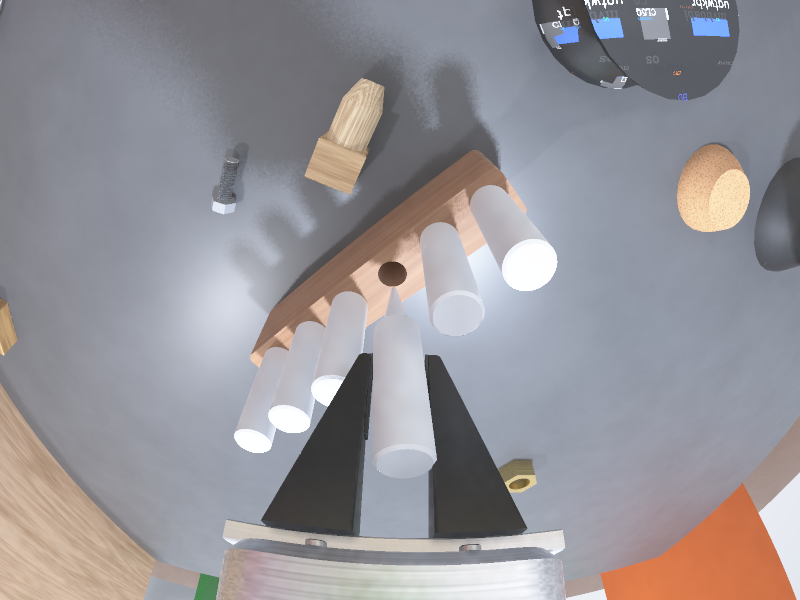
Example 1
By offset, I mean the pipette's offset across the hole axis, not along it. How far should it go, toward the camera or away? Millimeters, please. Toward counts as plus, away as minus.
+2.9 mm
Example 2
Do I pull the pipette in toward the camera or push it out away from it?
Pull it in toward the camera, 2.9 mm.
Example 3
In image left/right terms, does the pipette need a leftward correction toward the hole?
Yes
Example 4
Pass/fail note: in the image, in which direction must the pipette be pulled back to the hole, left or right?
Left
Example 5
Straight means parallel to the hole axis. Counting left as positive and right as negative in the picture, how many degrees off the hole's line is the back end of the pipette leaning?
-2°
